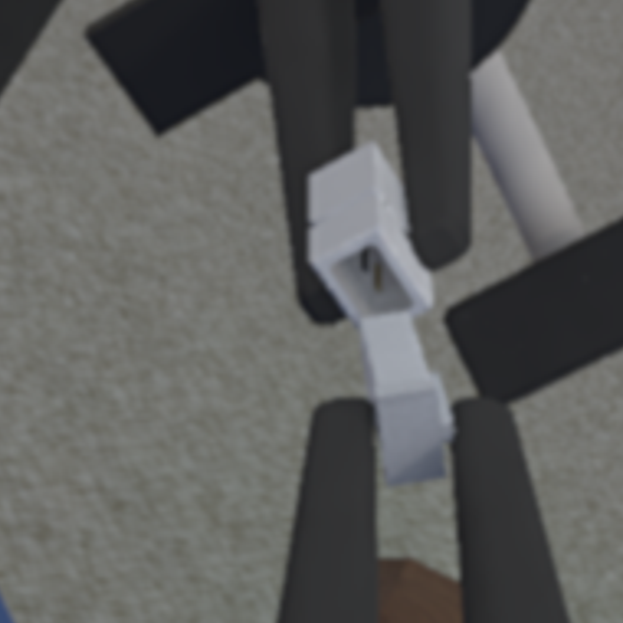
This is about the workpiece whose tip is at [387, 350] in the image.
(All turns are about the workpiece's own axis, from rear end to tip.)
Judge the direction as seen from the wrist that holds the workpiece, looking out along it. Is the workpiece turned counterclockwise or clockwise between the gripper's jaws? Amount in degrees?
Counterclockwise, 7°
